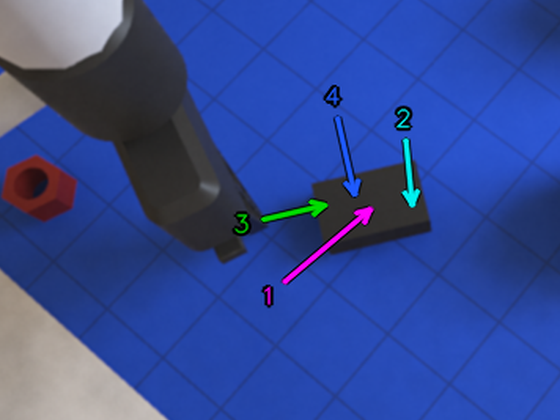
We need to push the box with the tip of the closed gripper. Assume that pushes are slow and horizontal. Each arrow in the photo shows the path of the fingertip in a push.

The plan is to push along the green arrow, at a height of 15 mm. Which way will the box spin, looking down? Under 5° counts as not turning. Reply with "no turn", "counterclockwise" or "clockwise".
no turn
